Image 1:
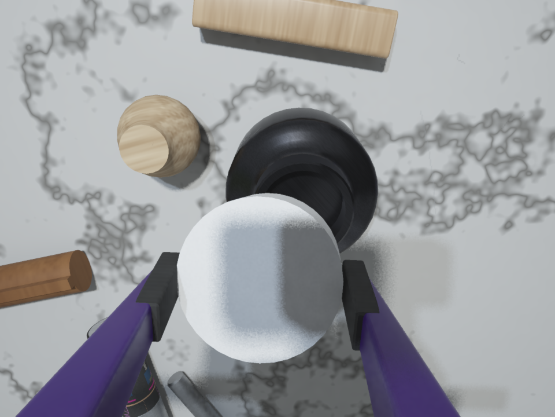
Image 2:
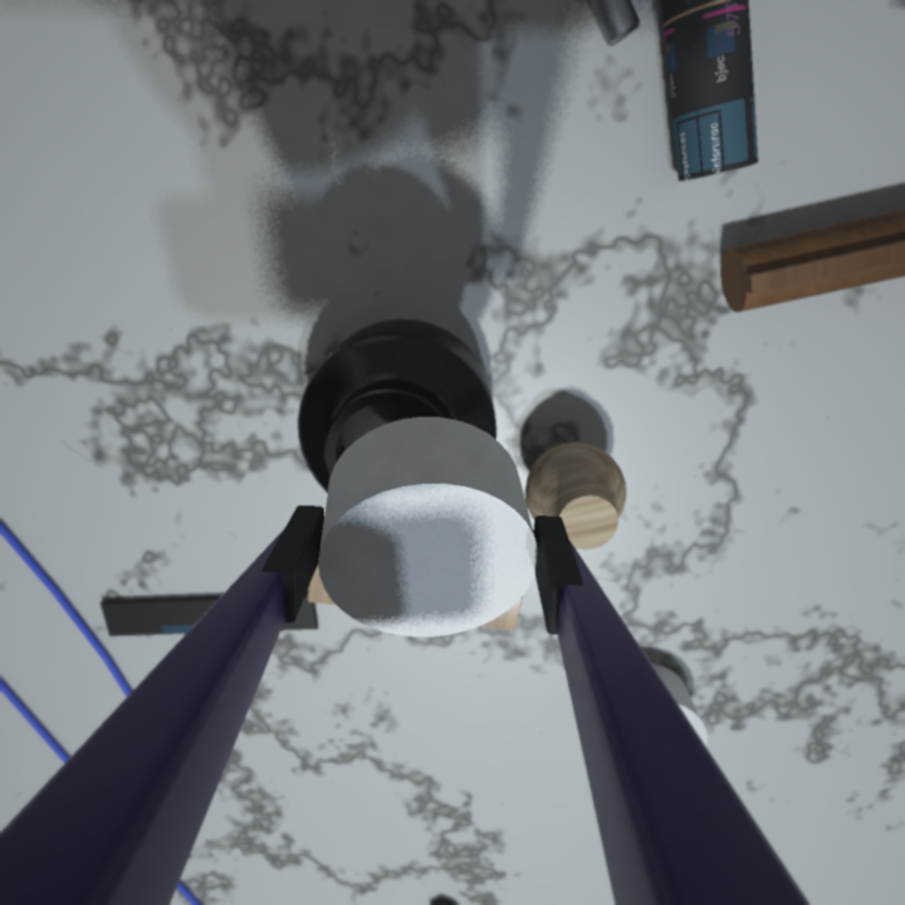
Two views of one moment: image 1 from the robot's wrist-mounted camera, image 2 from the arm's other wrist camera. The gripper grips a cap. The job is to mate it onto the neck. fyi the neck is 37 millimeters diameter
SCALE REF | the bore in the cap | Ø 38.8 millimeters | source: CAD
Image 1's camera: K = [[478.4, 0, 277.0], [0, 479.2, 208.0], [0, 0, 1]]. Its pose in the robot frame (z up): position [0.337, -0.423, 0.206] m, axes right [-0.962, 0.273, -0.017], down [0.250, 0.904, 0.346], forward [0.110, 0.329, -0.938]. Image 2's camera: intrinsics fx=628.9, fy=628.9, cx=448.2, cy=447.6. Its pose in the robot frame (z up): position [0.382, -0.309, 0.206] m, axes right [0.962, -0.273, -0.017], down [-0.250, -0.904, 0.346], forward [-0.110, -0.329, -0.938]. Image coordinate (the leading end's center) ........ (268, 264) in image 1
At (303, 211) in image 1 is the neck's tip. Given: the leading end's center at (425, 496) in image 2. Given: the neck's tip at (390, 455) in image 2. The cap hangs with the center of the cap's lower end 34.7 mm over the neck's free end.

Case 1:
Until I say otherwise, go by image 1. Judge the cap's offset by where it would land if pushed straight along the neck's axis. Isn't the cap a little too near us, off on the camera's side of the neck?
No
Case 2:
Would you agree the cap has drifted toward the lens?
No
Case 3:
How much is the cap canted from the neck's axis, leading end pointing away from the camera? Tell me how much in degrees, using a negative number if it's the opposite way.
16
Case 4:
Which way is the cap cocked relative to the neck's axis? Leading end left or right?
right
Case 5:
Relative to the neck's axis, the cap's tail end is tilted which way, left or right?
left
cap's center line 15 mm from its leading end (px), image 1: (261, 275)
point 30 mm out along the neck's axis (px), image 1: (306, 246)
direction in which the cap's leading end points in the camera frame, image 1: [0.10, -0.07, 0.99]
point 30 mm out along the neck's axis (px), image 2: (377, 501)
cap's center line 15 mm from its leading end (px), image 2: (428, 545)
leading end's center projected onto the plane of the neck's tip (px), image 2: (432, 442)
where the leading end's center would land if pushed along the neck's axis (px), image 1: (271, 220)
